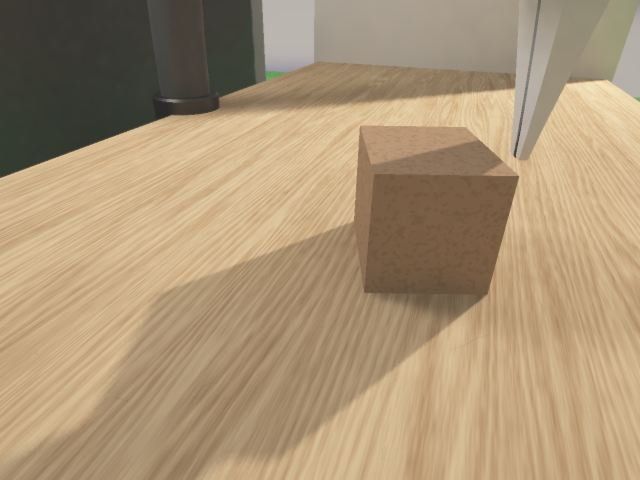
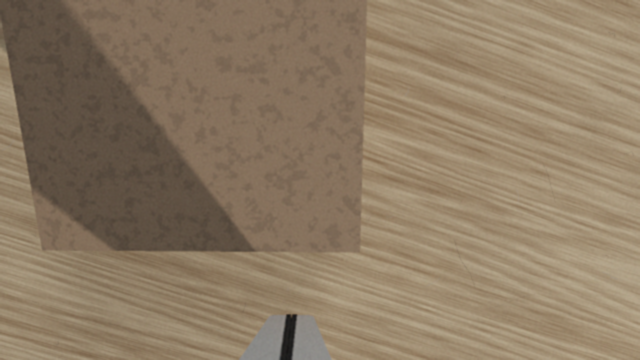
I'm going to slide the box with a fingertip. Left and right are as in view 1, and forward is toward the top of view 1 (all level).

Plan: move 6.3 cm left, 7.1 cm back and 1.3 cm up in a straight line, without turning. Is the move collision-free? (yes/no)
no
